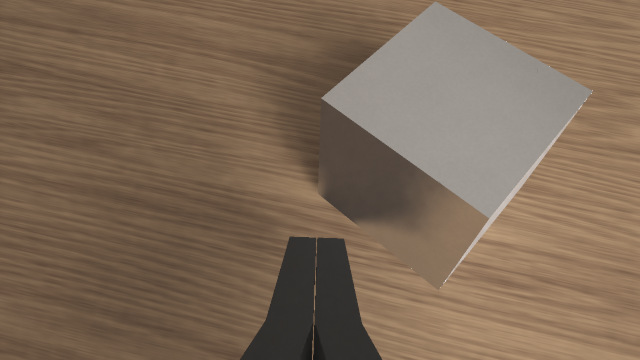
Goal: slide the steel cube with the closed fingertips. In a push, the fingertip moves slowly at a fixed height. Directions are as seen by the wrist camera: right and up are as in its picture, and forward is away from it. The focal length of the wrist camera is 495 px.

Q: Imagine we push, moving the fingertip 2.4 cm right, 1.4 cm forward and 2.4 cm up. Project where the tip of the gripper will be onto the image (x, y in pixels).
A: (408, 166)

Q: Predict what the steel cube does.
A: It slides along with almost no turn.

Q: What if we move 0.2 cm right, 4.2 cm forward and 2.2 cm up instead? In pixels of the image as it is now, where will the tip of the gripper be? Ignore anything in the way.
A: (323, 172)

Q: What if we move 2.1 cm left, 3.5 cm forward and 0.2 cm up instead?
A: (246, 240)

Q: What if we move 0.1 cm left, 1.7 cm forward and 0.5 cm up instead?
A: (310, 236)
